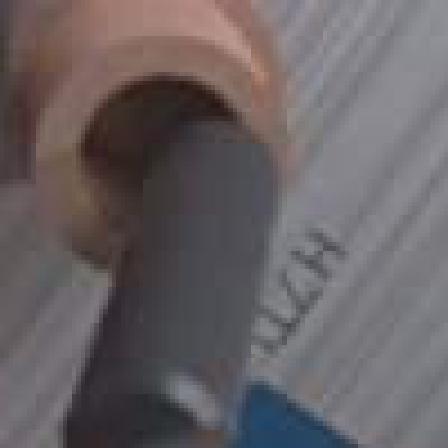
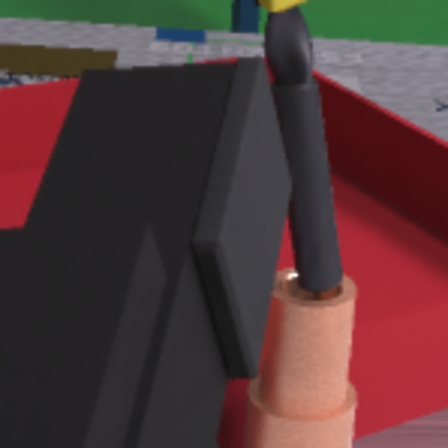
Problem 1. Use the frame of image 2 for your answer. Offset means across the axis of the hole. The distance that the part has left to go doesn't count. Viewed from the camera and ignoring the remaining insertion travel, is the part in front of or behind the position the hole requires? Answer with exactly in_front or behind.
in_front

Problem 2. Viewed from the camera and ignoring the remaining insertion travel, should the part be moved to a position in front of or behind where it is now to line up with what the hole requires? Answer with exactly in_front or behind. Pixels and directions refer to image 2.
behind

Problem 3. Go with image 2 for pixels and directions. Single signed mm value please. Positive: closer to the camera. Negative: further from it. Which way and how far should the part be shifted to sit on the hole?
-2.9

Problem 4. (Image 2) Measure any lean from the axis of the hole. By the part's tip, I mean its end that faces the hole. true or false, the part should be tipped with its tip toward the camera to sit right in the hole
false

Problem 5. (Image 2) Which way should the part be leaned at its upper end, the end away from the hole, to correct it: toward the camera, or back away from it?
Toward the camera

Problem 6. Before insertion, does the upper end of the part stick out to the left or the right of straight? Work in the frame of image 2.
left

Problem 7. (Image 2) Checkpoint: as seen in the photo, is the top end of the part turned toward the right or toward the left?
left

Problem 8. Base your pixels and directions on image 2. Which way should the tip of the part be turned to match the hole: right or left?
Left

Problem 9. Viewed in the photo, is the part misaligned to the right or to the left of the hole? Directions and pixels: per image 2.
Right
